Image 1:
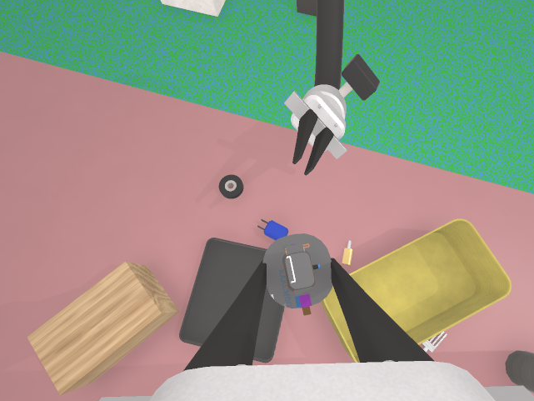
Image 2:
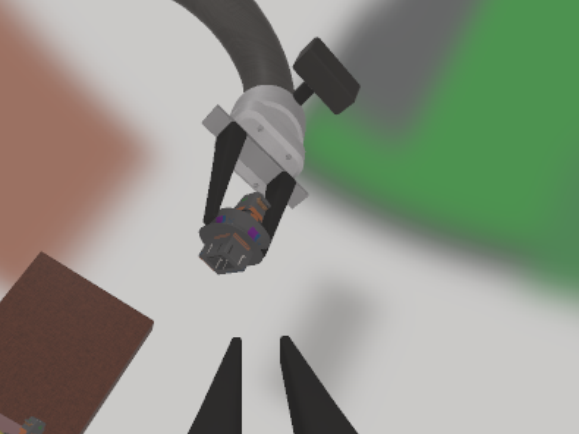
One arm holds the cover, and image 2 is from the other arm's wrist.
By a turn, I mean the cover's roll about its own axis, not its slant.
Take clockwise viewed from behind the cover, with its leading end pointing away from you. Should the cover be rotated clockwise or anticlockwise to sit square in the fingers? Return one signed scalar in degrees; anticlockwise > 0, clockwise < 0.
-10
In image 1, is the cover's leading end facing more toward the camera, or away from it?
Away
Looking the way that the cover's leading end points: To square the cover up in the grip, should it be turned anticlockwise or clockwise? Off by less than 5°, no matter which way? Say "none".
Clockwise
